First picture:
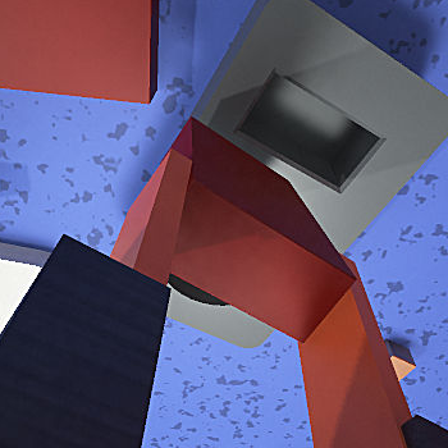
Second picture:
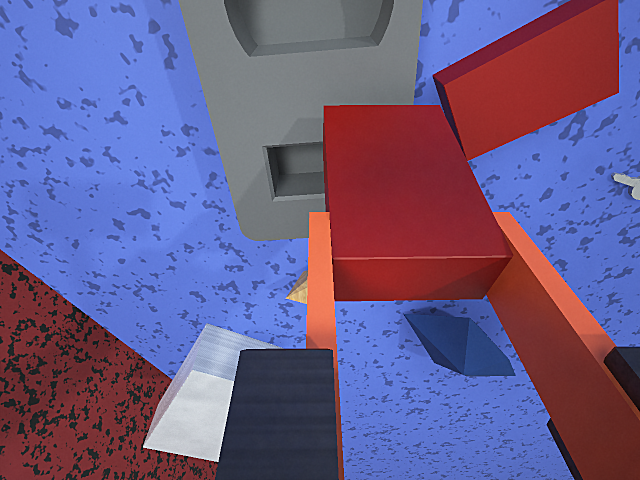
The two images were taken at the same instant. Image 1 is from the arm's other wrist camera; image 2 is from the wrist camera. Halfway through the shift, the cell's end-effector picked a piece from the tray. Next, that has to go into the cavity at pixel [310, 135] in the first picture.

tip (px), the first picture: (226, 171)
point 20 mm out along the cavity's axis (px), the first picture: (318, 156)
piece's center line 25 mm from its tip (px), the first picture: (232, 192)
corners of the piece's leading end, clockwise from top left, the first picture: (191, 115), (288, 180), (257, 221), (160, 162)
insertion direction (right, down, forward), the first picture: [-0.01, -0.49, 0.87]
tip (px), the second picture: (377, 128)
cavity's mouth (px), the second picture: (322, 171)
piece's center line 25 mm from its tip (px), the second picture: (386, 165)
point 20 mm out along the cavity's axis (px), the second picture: (323, 191)
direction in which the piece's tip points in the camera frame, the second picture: [-0.02, -0.76, 0.65]
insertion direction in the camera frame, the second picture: [-0.01, -0.62, 0.79]
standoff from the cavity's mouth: 15 mm
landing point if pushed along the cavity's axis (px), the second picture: (373, 116)
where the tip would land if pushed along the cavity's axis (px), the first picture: (226, 155)
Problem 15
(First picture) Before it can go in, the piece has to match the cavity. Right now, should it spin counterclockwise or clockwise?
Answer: counterclockwise
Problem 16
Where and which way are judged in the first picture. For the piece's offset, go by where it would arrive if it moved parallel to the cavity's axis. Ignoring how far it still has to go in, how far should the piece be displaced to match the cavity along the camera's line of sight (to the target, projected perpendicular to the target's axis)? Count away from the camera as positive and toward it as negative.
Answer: -3 mm
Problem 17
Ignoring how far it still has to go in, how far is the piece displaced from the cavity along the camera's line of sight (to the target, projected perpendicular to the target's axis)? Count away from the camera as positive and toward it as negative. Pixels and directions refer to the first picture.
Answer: +3 mm
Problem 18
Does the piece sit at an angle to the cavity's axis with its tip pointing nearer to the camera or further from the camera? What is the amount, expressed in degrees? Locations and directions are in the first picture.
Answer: 9 deg further
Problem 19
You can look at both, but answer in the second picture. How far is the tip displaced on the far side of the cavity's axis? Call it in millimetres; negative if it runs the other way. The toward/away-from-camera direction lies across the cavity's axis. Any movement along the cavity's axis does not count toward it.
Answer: -22
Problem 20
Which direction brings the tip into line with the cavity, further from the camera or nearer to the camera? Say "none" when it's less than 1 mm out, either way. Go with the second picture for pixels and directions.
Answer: further
